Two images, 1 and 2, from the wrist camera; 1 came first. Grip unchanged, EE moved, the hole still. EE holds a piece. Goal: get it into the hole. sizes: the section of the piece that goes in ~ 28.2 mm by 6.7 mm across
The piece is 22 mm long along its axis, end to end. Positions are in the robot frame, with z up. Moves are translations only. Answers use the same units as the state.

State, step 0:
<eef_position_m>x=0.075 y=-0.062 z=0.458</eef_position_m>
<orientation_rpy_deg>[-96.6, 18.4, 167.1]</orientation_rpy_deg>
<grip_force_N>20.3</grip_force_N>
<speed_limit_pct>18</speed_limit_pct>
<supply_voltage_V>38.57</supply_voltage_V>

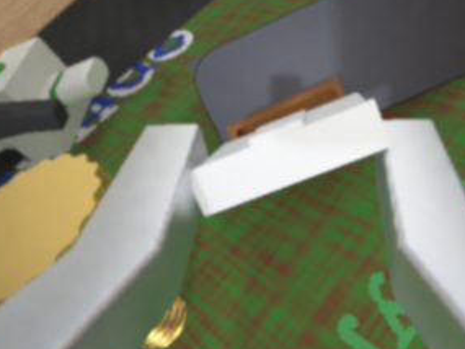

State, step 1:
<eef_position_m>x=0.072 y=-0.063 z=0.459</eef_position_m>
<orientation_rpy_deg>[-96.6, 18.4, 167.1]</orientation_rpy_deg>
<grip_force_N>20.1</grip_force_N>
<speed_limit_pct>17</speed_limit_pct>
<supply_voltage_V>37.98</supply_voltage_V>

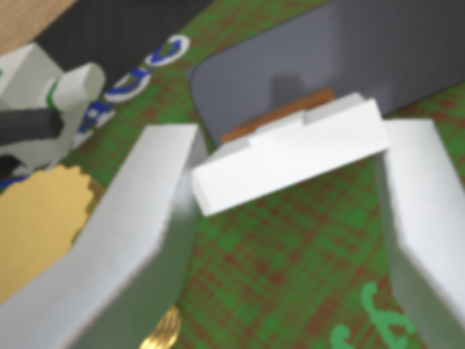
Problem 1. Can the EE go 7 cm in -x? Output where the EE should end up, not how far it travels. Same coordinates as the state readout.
x=0.002 y=-0.063 z=0.459
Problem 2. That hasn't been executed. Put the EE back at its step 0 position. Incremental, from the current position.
x=0.003 y=0.001 z=-0.001
